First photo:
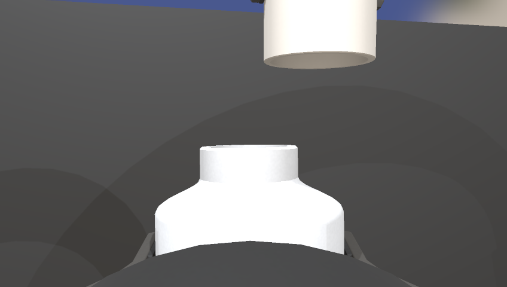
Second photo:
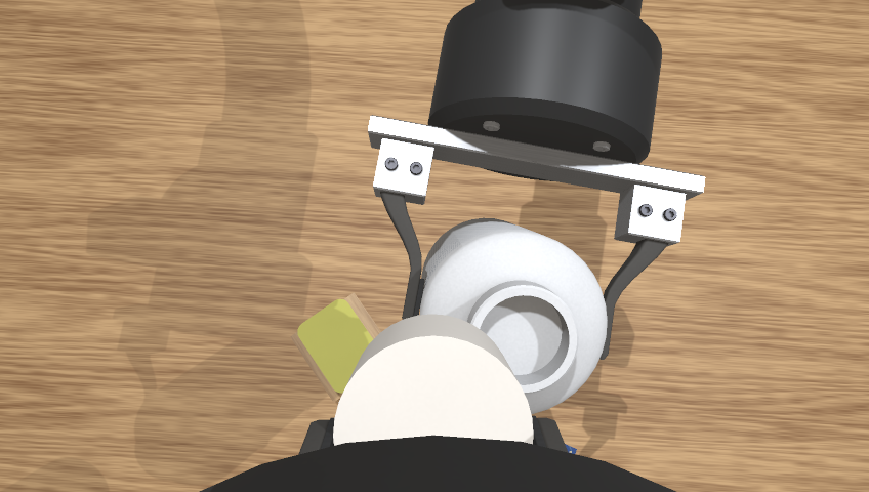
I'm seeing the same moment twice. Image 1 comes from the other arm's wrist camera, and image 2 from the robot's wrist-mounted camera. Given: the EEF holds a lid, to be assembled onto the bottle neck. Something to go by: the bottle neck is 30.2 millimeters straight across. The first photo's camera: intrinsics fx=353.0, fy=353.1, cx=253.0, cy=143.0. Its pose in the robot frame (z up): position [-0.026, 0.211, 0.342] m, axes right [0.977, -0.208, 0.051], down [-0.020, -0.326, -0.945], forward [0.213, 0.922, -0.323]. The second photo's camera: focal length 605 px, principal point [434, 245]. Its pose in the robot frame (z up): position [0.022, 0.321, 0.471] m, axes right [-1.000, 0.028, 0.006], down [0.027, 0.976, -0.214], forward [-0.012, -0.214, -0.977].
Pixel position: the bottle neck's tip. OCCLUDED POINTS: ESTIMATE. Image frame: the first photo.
[248, 146]
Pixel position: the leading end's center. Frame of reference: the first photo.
[318, 61]
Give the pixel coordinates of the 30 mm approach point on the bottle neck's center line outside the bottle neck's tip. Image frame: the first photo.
[247, 48]
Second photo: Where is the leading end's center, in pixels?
[432, 394]
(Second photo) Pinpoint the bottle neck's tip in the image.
[523, 340]
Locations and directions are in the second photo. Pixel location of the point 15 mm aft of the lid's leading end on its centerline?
[432, 415]
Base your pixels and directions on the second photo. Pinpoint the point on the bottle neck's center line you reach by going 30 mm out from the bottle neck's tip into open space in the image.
[545, 374]
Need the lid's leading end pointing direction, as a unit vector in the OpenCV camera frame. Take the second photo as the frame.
[-0.01, -0.04, 1.00]
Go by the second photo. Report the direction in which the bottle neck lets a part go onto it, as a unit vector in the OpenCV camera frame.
[-0.01, -0.09, 1.00]
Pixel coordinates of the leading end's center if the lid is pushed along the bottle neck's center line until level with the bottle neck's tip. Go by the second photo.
[431, 360]
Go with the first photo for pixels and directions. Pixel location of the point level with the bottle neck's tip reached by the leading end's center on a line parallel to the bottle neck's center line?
[318, 144]
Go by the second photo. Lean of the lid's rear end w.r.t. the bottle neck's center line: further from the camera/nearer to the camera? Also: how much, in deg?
3 deg nearer
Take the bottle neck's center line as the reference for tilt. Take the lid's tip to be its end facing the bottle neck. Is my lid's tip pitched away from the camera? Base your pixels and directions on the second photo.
Yes.
